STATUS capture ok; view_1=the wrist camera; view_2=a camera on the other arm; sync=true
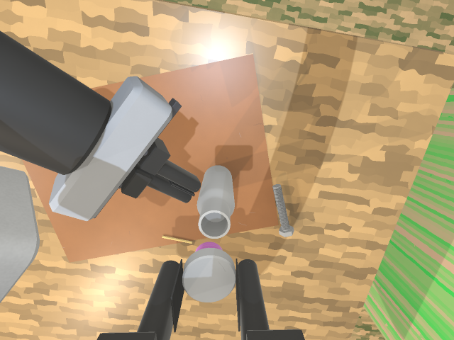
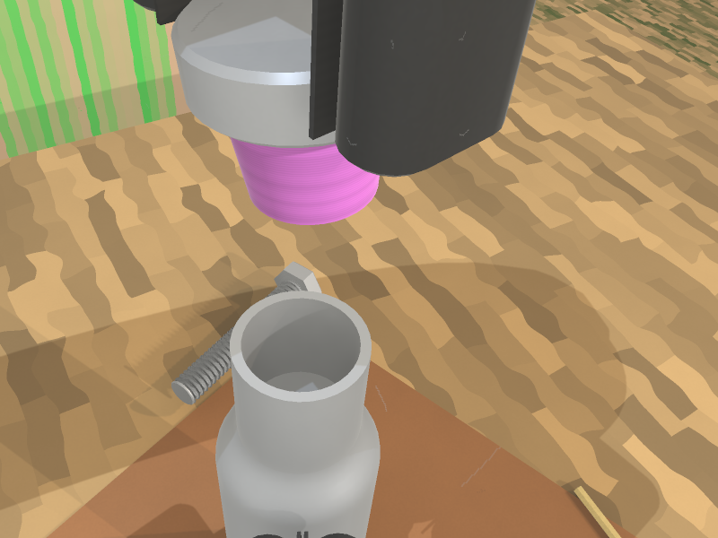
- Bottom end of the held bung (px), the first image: (209, 254)
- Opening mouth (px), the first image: (214, 224)
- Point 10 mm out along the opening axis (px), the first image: (213, 230)
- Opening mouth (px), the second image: (301, 342)
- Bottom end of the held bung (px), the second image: (313, 182)
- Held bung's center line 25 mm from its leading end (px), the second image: (299, 28)
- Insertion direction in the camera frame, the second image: [-0.07, 0.70, 0.71]
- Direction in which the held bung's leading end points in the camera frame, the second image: [0.03, 0.71, 0.70]
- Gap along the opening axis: 41.6 mm
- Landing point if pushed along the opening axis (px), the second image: (307, 349)
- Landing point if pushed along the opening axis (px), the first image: (211, 224)
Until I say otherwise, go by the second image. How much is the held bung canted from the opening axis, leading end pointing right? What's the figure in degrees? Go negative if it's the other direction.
+6
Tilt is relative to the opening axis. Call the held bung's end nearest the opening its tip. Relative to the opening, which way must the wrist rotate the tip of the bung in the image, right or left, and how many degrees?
Left, 6 degrees
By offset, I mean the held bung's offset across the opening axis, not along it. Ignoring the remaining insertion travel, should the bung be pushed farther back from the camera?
Yes.
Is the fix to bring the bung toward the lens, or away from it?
Away from the lens, 1.8 mm.
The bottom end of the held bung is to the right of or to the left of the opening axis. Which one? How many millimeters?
Right, 1.3 mm
